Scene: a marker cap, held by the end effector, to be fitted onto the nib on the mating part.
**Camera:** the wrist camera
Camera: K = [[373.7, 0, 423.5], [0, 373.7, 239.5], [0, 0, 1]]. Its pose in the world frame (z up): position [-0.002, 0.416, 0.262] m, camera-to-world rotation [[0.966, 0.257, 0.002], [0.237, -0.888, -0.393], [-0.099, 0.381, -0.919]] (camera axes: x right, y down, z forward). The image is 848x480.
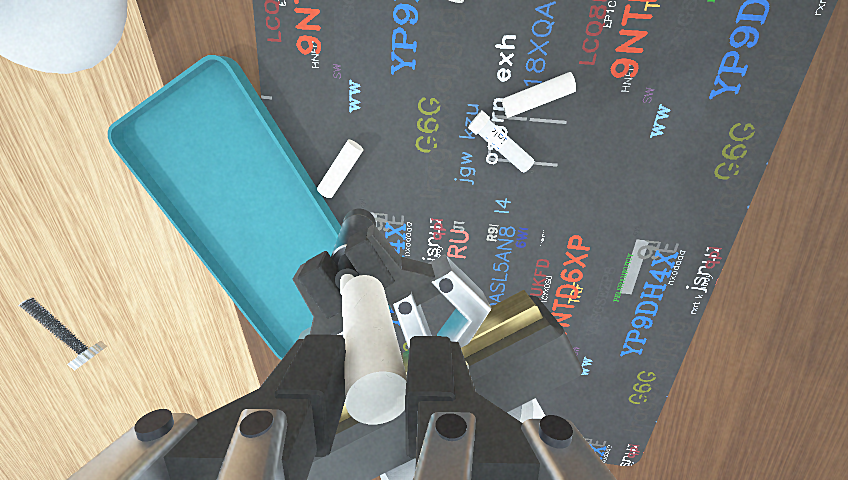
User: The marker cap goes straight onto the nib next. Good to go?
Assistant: Not yet. Swing the marker cap's back end 7° left, pivoting on its leading end. Move the marker cap 5 mm left and 1 mm away from the camera. Then push it straight on.
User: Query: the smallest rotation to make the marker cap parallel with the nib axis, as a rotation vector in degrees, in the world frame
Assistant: [2, -7, 0]
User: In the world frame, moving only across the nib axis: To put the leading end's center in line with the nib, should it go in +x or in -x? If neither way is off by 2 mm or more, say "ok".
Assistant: -x
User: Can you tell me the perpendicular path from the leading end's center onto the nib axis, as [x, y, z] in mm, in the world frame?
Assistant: [-5.2, -1.4, 1.1]
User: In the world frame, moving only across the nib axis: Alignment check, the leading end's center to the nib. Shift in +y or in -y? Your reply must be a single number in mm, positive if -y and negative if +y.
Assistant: 1
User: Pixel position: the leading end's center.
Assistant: (363, 293)
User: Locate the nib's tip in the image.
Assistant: (345, 292)
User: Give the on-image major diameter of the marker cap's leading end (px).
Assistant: 42 px
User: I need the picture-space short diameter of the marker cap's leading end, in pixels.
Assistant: 37 px
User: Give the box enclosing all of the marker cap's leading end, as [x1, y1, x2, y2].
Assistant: [342, 274, 384, 312]
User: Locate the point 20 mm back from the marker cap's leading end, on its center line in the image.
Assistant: (368, 331)
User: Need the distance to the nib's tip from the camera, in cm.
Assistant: 11.4 cm
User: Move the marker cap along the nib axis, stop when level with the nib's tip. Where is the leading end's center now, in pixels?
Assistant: (363, 291)
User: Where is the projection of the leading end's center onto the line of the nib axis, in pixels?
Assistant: (344, 295)
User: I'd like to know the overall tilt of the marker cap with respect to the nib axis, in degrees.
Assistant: 7°
